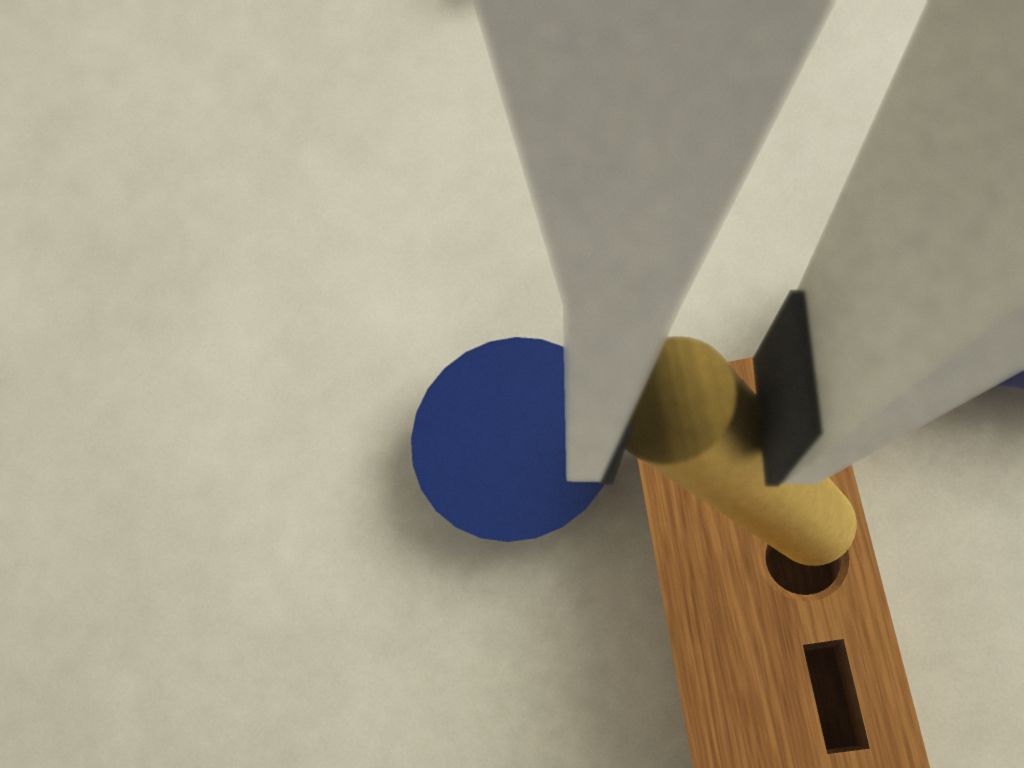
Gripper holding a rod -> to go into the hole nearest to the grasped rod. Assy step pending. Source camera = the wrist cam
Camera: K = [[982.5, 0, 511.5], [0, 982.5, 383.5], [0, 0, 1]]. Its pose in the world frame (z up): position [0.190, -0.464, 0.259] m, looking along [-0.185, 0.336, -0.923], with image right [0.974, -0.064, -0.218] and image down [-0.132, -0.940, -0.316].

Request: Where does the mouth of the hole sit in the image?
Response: [803, 557]
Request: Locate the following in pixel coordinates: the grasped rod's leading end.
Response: [812, 523]
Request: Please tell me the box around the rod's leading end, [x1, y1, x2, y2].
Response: [770, 482, 856, 565]
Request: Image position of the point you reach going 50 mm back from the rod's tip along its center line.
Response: [742, 462]
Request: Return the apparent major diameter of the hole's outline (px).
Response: 77 px
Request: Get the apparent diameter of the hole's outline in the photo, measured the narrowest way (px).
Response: 72 px
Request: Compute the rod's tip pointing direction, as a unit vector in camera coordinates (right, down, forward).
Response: [0.46, 0.30, 0.84]
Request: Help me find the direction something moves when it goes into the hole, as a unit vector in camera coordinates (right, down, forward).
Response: [0.22, 0.32, 0.92]
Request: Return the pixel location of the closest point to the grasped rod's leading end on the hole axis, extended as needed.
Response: [813, 528]
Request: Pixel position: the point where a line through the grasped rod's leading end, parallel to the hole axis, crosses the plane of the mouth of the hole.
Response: [802, 552]
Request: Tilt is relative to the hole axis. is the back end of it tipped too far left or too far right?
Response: left
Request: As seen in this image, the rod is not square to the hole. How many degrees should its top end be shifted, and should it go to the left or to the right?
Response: 15 degrees, to the right
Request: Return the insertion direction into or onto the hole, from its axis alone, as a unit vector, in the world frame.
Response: [0.00, 0.00, -1.00]
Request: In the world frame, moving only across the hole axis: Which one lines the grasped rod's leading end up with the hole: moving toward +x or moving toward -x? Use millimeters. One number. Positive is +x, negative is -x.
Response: 0.0
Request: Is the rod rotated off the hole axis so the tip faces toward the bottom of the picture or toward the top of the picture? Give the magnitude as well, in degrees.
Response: Down, 1 degree
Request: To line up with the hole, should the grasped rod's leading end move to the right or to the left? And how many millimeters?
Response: Right, 0.1 mm
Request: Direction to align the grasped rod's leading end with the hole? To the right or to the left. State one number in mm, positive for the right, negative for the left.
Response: +0.1
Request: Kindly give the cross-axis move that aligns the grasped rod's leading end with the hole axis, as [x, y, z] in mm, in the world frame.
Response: [0.0, -0.9, 0.0]
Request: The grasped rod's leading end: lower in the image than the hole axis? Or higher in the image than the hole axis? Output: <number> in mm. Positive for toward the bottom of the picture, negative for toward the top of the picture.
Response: -0.9
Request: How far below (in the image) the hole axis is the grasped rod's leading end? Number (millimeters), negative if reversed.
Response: -0.9
